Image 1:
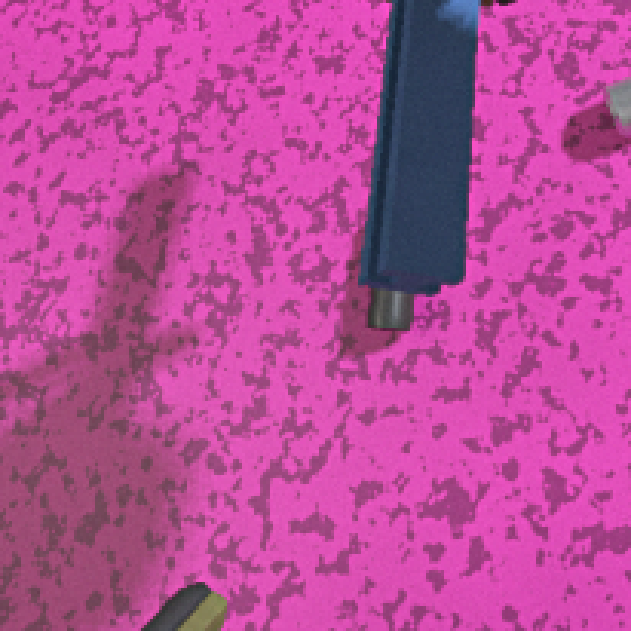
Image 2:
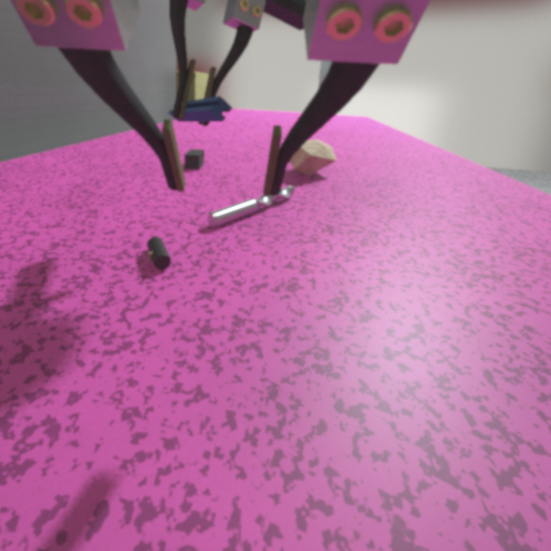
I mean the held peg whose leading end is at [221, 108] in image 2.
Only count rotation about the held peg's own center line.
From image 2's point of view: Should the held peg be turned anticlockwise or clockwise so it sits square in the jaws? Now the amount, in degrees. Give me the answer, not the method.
Anticlockwise, 25°
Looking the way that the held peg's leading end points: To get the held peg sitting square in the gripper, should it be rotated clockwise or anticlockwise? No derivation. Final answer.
Clockwise
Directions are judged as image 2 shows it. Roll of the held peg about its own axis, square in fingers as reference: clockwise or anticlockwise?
Clockwise
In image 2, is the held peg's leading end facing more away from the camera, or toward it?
Toward
